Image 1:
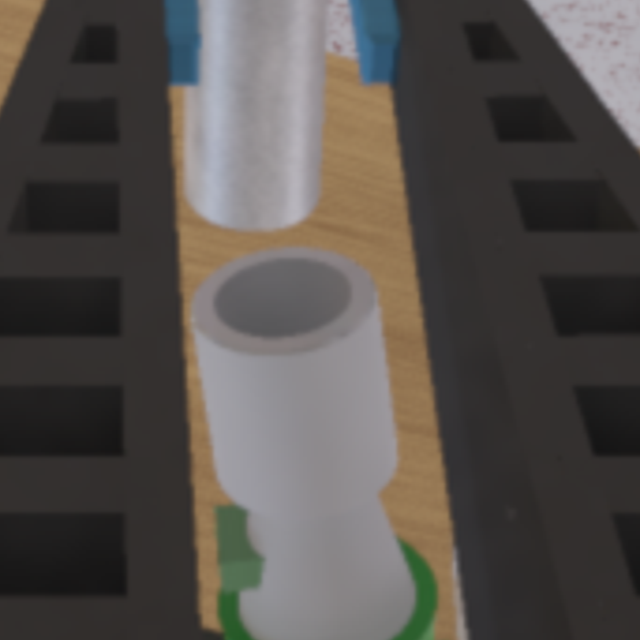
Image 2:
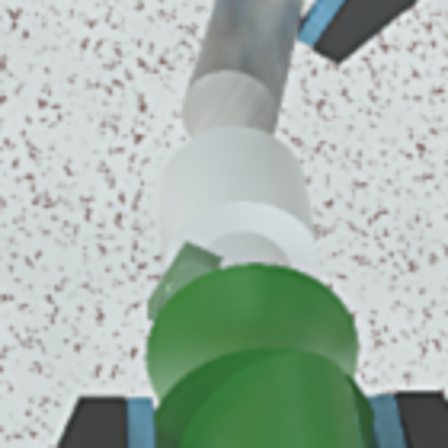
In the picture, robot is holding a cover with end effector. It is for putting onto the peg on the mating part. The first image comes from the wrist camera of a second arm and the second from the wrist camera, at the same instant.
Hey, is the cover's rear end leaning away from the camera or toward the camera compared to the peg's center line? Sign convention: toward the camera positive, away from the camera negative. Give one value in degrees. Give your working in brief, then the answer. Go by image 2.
Leading end at (232, 191)
30 mm back along its center line: (252, 360)
If it were straight, that would be at (189, 364)
The difference has a component of 15.9 px toward the camera
At about 9.56 px/mm, that's 15.9 / 9.56 = 1.7 mm
Its rear end leans asin(1.7 / 30) = 3° that way, so its leading end points away from the camera
Answer: 3
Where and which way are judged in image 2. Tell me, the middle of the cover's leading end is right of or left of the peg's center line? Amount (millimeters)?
2.2 mm right
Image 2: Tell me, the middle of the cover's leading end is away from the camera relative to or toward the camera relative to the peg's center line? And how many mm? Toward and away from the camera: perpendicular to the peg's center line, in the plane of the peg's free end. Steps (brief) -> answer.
Image 2: leading end at (232, 191), peg at (229, 115)
Image 1: leading end at (282, 296), peg at (251, 189)
Let g be the gap along the axis, d the offset away from image 2's camera, and s the offset to the right in image 2
s ≈ 2.2 mm
In image 2 it looks 7.1 mm out along the axis: 0.47 g + 0.88 d - 0.01 s = 7.1
In image 1 it looks 8.1 mm out along the axis: 0.81 g - 0.58 d + 0.13 s = 8.1
Solving: g = 11.2 mm, d = 2.1 mm
Answer: 2.1 mm away
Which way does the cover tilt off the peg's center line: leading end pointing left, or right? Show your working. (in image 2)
Leading end at (232, 191)
30 mm back along its center line: (252, 360)
If it were straight, that would be at (189, 364)
The difference has a component of 60.3 px right
At about 11.75 px/mm, that's 60.3 / 11.75 = 5.1 mm
Its rear end leans asin(5.1 / 30) = 10° that way, so its leading end points left
Answer: Left
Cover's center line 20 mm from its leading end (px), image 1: (313, 506)
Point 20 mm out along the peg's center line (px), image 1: (245, 396)
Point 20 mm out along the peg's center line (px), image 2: (203, 212)
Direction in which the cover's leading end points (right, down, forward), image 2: [-0.01, -0.55, 0.83]
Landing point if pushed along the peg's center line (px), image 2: (245, 138)
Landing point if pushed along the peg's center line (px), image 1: (287, 178)
